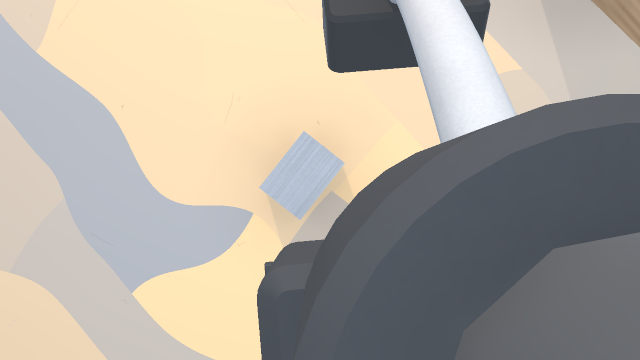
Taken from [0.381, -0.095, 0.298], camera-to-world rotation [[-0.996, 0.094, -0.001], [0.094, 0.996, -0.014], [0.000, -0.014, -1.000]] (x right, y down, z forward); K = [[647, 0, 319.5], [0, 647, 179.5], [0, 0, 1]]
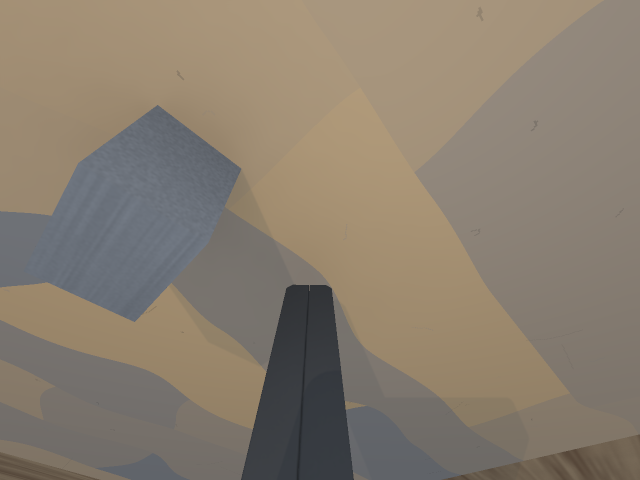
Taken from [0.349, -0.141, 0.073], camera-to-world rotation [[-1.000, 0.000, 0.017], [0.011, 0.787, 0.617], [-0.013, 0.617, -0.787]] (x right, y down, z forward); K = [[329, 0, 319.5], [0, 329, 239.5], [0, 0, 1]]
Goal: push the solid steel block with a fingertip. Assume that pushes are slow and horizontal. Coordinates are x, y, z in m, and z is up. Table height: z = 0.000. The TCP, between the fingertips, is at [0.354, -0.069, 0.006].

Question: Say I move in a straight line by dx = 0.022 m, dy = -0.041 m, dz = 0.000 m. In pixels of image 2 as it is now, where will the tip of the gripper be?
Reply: [201, 160]

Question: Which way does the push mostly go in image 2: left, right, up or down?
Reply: up

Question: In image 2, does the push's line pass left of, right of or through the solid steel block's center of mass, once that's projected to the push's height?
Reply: Right of it

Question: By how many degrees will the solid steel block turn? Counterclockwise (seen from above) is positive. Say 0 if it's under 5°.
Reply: 44
